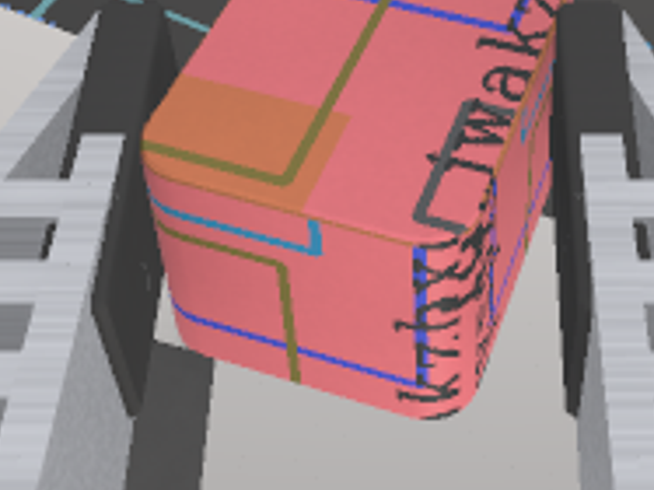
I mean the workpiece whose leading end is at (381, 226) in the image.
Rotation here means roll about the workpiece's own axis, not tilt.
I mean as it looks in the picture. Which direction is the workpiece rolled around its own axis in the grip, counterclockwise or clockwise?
Clockwise

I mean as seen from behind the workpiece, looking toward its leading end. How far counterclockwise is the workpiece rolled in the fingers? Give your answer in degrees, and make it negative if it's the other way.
-18
